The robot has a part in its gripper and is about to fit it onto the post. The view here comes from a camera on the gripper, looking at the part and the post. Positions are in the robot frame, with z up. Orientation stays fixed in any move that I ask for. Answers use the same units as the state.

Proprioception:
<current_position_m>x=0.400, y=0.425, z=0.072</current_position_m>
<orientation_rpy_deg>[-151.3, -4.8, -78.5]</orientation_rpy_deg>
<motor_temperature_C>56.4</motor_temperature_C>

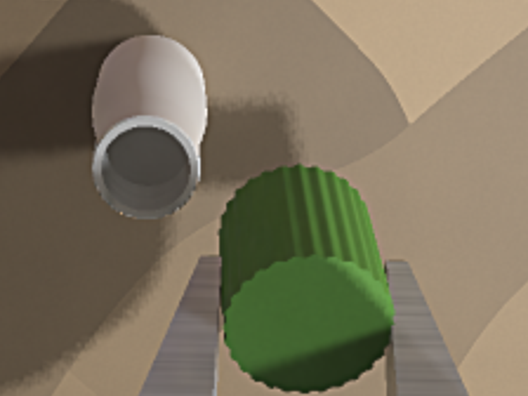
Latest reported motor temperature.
56.4 C

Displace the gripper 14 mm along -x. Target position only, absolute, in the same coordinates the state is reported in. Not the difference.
x=0.386, y=0.425, z=0.072
